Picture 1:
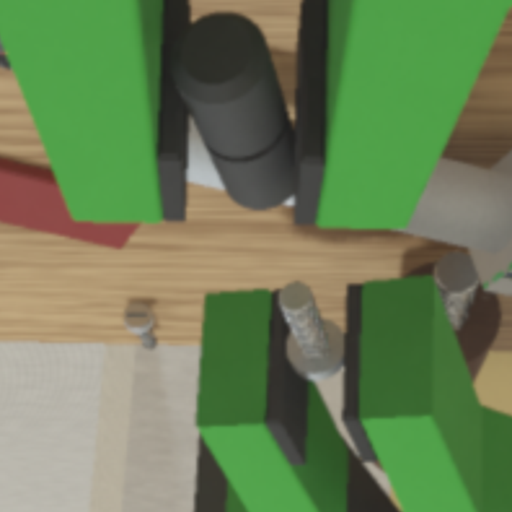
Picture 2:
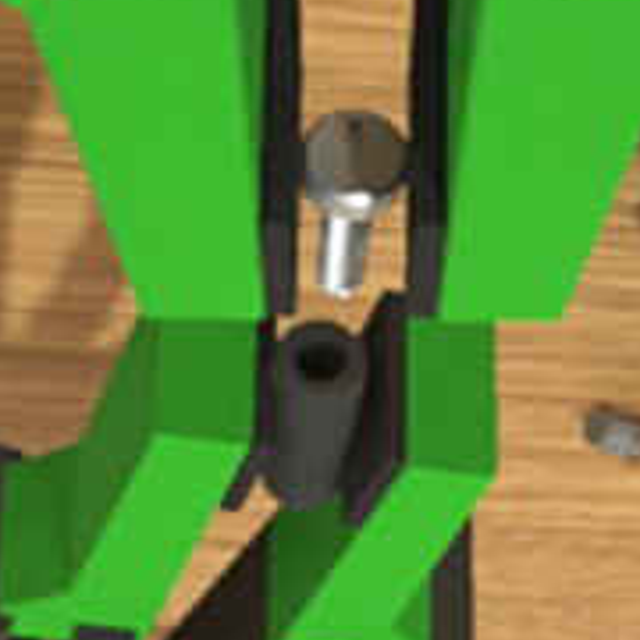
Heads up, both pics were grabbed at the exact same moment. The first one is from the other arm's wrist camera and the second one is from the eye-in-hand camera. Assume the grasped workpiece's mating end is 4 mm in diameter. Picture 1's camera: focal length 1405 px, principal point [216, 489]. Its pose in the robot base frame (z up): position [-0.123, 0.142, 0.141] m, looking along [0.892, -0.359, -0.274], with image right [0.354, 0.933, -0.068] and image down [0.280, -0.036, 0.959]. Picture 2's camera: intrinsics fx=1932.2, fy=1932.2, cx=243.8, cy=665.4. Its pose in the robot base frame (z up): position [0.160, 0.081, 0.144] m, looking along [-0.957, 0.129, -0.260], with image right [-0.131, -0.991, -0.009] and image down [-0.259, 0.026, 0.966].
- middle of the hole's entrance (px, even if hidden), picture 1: [263, 172]
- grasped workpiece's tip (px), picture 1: [295, 296]
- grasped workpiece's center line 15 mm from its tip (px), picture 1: [315, 343]
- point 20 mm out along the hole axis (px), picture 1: [290, 243]
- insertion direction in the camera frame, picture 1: [-0.19, -0.19, -0.96]
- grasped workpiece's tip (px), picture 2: [340, 274]
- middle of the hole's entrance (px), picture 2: [320, 357]
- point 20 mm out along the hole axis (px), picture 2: [341, 236]
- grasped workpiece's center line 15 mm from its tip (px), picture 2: [352, 177]
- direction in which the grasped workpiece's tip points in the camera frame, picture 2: [-0.01, 0.27, 0.96]
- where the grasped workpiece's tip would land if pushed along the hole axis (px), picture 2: [316, 409]
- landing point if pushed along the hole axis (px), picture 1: [264, 222]

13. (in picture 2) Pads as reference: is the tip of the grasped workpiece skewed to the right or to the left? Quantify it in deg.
left, 3°

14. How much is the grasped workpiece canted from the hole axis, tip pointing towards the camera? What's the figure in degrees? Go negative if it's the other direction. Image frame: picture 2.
-5

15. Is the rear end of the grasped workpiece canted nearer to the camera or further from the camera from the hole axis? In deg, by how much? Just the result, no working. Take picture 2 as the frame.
nearer, 5°

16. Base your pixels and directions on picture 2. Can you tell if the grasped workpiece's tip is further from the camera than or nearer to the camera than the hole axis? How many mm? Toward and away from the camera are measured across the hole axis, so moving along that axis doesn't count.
nearer, 5 mm

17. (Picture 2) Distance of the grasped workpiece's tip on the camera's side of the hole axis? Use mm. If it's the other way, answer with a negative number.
+5

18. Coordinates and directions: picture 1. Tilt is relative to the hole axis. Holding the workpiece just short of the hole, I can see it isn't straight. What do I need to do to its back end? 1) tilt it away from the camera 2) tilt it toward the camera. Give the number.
1
